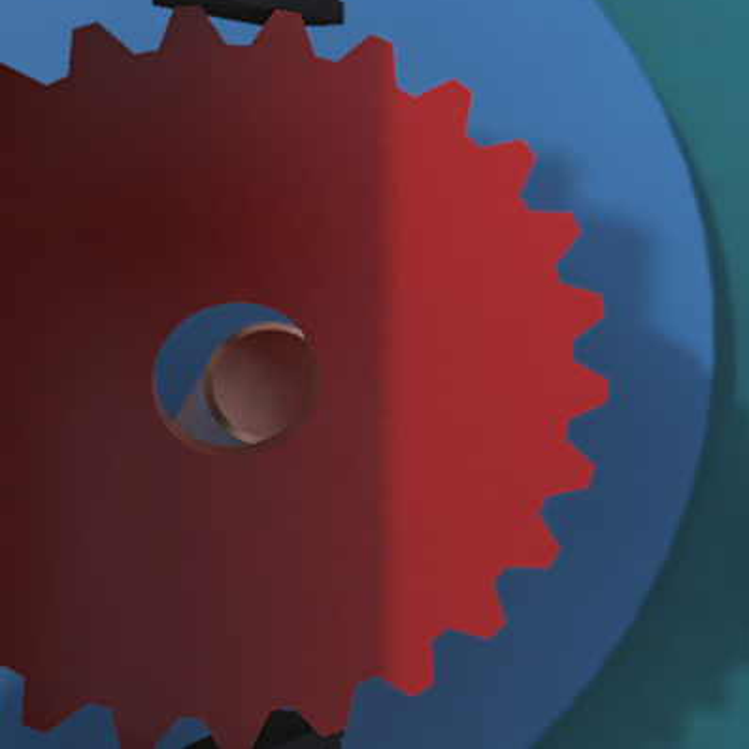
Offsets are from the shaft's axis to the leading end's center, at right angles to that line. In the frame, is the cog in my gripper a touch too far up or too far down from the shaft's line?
down
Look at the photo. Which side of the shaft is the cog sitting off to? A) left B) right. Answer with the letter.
A
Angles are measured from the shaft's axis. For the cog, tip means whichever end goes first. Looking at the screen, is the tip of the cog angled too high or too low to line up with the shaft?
Too high
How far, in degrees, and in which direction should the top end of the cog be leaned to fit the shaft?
3° to the right
